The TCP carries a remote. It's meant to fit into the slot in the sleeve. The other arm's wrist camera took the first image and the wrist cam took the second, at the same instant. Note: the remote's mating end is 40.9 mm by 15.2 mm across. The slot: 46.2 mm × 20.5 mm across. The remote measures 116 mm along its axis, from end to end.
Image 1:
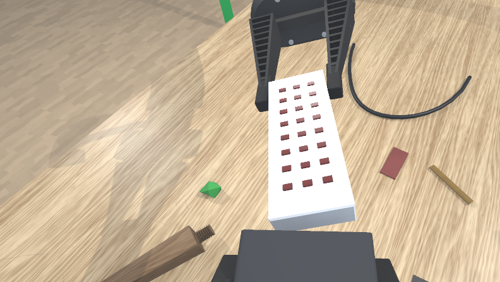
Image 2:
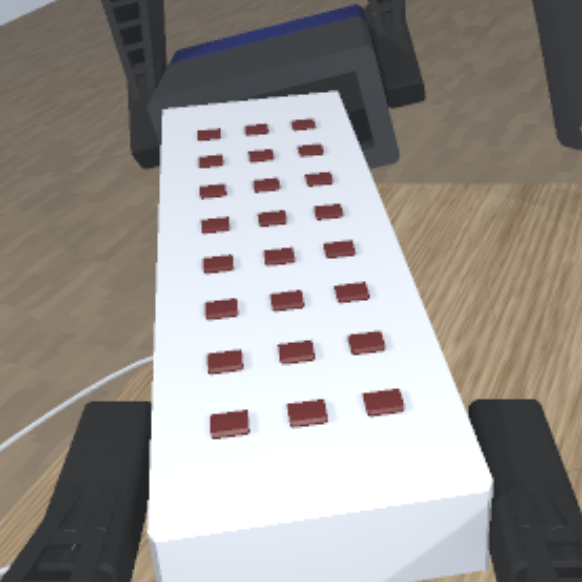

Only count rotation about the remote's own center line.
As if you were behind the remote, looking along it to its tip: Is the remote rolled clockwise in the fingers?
no
